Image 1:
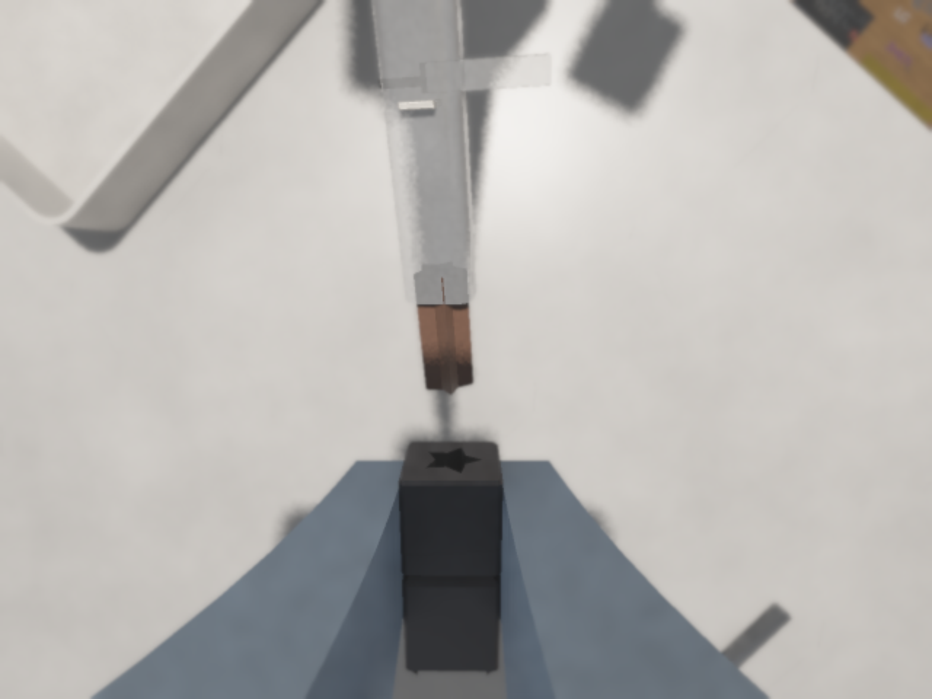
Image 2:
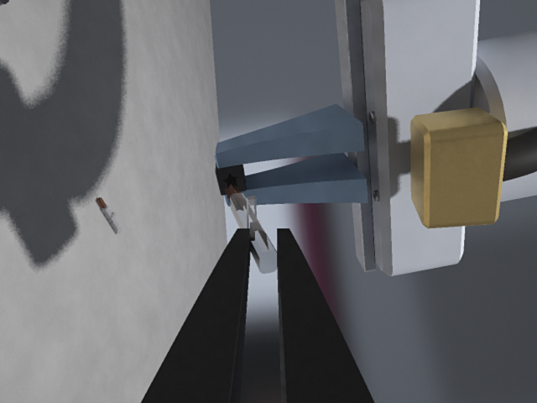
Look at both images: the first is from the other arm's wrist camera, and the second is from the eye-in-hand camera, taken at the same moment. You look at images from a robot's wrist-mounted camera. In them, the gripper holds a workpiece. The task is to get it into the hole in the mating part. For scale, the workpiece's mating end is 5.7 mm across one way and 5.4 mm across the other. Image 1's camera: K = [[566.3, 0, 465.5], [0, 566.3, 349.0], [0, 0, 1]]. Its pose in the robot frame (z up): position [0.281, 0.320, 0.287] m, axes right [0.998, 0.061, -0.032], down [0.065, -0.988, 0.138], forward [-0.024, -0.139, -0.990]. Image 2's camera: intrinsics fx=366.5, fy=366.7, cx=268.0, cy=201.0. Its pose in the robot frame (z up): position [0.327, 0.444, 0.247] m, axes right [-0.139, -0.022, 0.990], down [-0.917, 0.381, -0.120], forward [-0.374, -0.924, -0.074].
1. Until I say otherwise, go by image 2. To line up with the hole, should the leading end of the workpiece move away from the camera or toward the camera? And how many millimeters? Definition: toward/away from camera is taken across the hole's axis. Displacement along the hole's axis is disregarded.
Toward, 0.3 mm
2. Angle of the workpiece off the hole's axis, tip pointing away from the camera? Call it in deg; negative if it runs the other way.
-1
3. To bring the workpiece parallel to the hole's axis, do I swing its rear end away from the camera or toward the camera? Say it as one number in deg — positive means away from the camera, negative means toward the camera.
-1
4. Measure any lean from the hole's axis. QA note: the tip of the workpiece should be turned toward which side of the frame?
Right
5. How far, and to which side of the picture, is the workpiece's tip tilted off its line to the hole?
11° to the left
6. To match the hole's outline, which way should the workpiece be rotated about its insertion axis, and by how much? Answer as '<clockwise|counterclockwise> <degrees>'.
counterclockwise 10
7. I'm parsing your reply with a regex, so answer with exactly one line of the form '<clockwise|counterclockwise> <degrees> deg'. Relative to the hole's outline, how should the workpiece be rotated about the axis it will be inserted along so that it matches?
counterclockwise 10 deg
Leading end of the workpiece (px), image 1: [449, 383]
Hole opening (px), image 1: [451, 459]
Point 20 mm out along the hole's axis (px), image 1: [450, 296]
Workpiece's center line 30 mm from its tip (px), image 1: [425, 107]
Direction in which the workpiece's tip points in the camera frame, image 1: [0.06, 0.90, 0.43]
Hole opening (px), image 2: [231, 181]
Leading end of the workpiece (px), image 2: [231, 190]
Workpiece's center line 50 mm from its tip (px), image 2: [267, 260]
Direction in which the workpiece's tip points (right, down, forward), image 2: [-0.30, -0.42, 0.86]
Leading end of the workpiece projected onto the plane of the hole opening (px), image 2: [230, 181]
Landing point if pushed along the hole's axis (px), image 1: [449, 458]
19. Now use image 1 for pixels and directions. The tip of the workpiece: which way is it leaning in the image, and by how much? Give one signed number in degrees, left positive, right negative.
-4°
